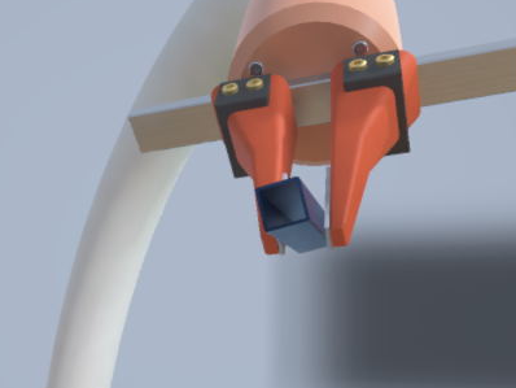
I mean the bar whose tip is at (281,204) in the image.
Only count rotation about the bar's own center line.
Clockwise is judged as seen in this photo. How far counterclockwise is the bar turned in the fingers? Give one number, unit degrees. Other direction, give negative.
+8.3
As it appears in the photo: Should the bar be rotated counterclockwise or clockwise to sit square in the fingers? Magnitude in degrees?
clockwise, 8.3°
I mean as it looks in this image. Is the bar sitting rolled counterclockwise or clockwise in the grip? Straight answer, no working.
counterclockwise
